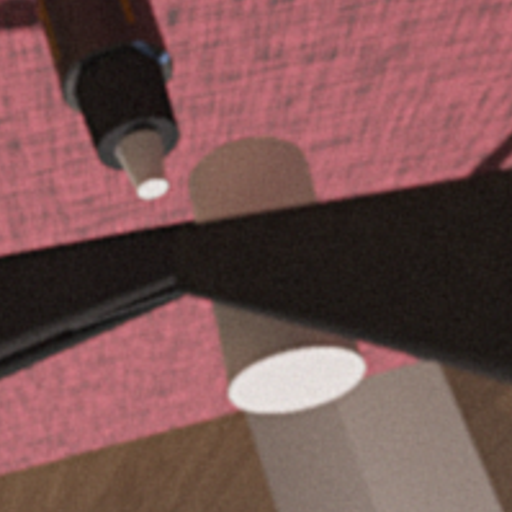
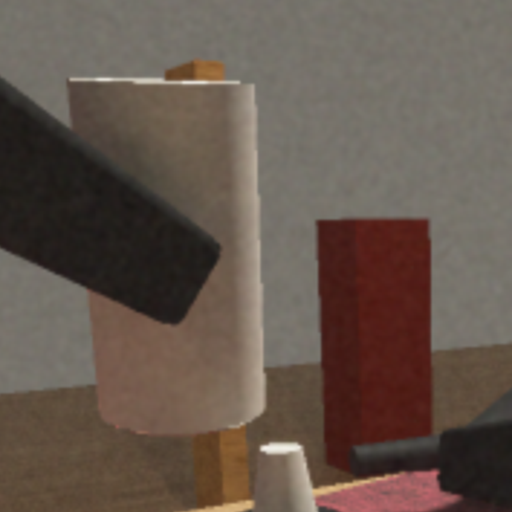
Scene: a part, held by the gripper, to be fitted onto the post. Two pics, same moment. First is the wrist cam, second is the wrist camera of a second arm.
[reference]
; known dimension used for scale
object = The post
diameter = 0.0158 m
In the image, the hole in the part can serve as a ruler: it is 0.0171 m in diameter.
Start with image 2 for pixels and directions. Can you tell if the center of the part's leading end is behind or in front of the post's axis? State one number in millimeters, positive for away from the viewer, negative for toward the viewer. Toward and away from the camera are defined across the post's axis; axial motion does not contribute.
10

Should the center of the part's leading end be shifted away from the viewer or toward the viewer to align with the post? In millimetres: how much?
10 mm toward

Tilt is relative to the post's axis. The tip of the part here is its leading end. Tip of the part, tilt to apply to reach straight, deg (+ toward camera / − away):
8°

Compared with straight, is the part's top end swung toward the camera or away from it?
The top end is swung toward the camera.

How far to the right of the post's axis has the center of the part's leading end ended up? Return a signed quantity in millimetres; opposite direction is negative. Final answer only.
-11

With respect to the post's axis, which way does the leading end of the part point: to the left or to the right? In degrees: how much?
1° left
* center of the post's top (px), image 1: [153, 189]
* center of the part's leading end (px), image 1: [247, 173]
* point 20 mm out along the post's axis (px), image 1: [187, 296]
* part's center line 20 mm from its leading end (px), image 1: [272, 280]
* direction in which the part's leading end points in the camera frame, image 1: [-0.17, -0.85, 0.50]
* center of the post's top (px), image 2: [281, 447]
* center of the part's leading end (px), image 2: [183, 409]
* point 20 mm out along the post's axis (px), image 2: [271, 268]
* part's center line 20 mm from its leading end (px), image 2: [172, 241]
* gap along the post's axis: 3 mm
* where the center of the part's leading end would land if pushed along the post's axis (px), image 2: [185, 434]
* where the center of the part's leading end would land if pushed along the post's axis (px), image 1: [241, 158]

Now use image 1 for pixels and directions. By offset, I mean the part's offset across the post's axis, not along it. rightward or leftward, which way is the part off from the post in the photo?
rightward

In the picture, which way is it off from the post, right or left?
right
